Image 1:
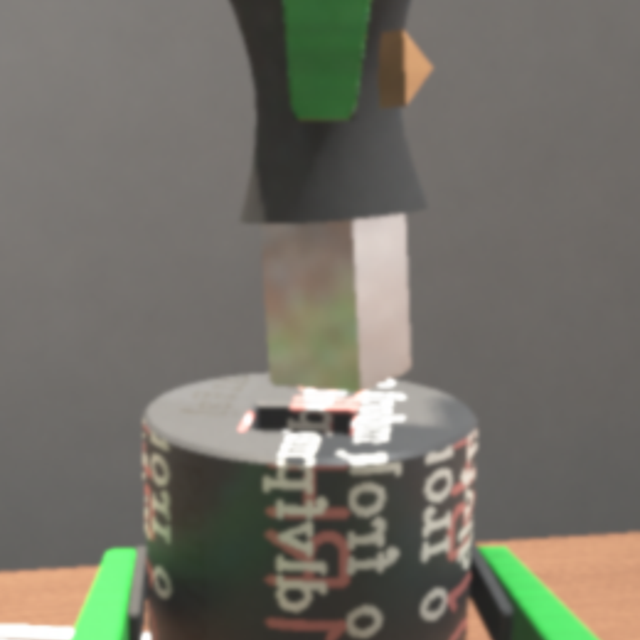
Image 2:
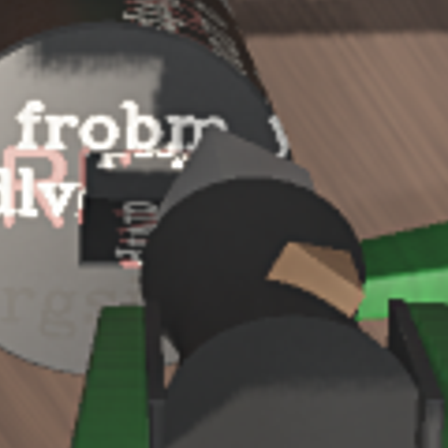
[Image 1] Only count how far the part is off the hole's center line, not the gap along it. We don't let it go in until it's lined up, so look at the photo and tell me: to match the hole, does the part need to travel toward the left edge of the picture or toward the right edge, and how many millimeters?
Toward the left edge, 5.1 mm

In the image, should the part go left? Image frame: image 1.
Yes

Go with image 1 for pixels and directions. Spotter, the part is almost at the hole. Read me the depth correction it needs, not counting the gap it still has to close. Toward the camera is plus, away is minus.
-10.0 mm

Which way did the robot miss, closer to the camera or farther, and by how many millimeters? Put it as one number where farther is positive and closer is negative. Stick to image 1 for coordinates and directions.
-10.0 mm

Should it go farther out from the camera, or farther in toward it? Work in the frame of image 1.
Farther out from the camera, 10.0 mm.

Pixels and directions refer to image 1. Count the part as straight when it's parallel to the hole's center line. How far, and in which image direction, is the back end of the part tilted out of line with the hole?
4° to the left

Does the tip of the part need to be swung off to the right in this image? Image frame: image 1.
No.
